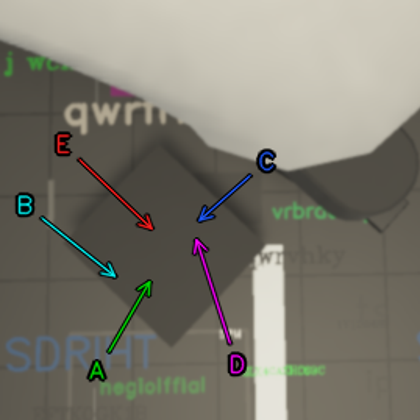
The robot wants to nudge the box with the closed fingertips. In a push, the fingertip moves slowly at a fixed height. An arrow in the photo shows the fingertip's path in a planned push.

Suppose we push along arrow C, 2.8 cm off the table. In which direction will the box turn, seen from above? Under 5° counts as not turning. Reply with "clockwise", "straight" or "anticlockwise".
straight
